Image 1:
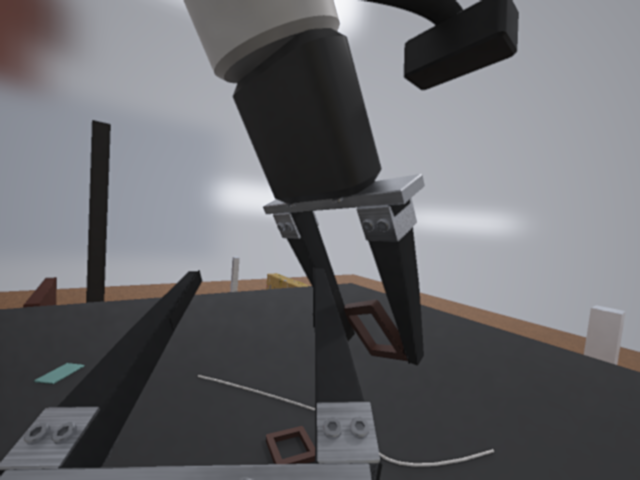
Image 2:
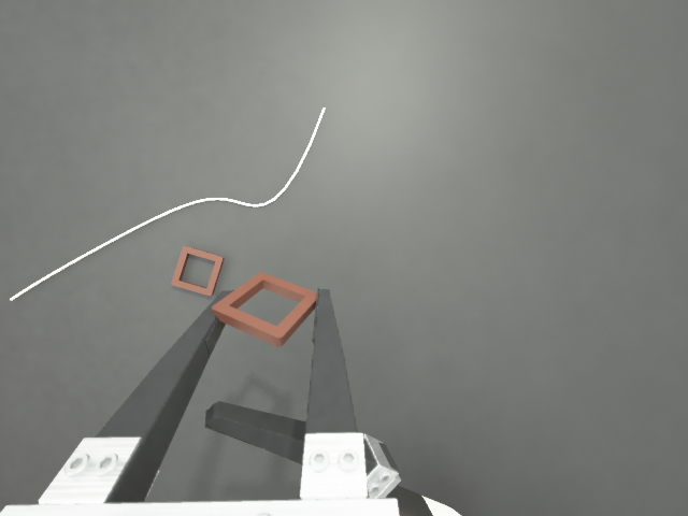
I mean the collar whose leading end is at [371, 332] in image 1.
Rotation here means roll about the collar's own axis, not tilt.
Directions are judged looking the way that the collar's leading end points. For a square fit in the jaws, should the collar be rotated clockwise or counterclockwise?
Counterclockwise
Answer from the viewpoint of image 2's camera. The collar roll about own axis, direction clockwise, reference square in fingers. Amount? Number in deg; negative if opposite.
24
